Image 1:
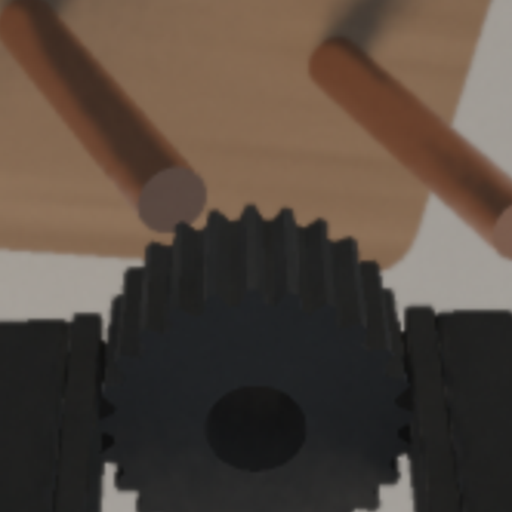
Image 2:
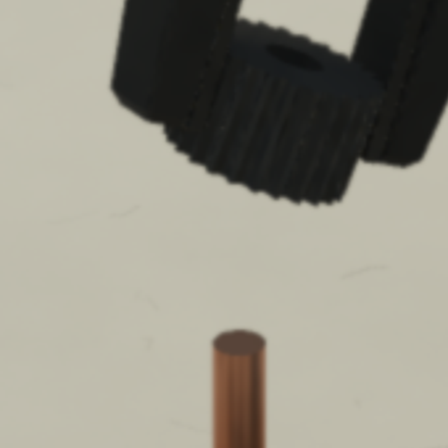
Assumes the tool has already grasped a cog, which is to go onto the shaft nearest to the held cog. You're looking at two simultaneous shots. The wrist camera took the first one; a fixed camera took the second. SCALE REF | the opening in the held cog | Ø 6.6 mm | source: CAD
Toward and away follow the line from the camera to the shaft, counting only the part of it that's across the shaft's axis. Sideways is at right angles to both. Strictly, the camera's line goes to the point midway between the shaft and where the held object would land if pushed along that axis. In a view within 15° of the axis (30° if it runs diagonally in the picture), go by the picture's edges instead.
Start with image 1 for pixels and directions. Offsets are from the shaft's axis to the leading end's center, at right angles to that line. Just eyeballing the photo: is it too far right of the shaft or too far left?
It's too far left.
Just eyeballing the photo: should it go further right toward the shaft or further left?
It should go further right.
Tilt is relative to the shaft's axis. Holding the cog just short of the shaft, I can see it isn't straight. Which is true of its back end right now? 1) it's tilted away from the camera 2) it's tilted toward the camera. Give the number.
2
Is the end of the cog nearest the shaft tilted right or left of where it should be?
right
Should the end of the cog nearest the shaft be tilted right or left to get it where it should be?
left
